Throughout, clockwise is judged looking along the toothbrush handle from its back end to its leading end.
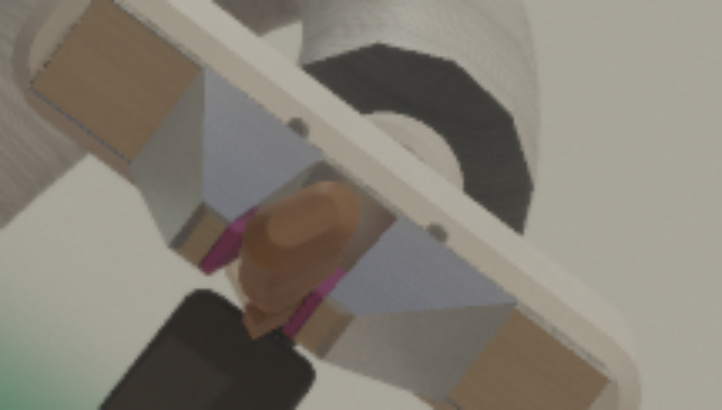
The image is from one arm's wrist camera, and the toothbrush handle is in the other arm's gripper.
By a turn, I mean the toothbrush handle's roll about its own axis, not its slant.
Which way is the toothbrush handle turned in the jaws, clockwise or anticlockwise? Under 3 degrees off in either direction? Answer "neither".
Anticlockwise

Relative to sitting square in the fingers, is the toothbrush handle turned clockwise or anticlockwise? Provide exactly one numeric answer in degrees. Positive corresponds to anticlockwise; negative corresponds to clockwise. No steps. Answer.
25.7
